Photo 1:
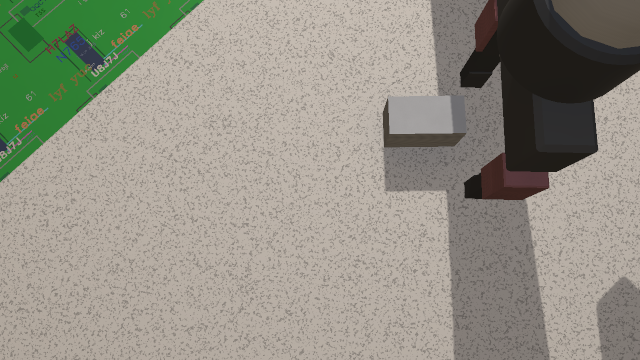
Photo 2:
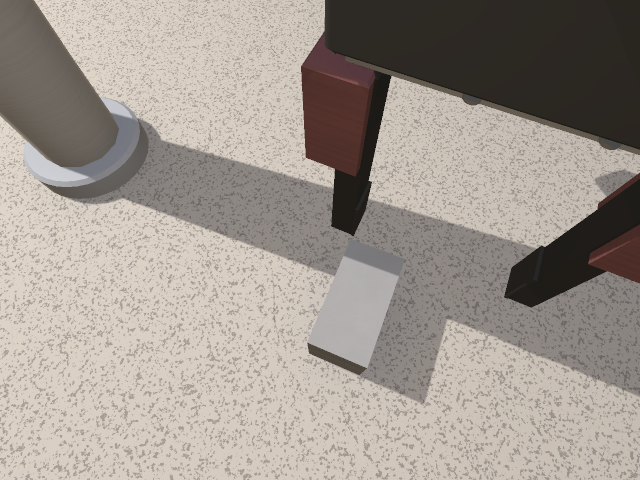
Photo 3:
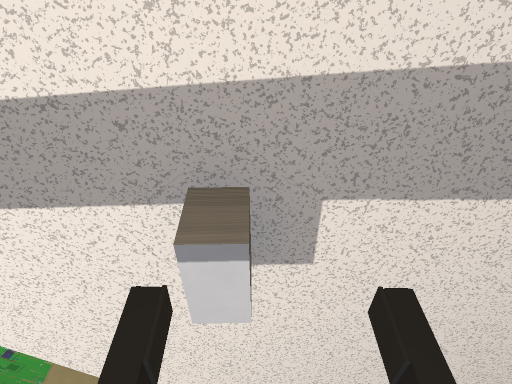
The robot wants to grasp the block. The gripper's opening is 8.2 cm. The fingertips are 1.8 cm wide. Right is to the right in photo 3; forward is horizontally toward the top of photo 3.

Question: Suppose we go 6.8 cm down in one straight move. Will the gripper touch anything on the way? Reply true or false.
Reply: true
